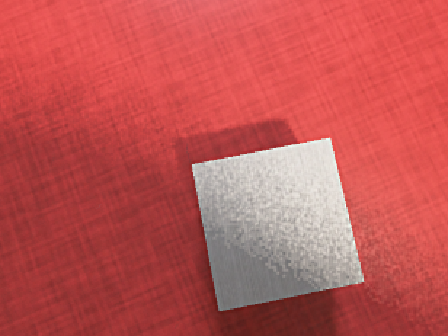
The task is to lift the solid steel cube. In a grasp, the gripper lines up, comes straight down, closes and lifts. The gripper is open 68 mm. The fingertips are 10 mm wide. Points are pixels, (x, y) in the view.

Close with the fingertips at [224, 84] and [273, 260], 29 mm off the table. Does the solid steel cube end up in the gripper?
No
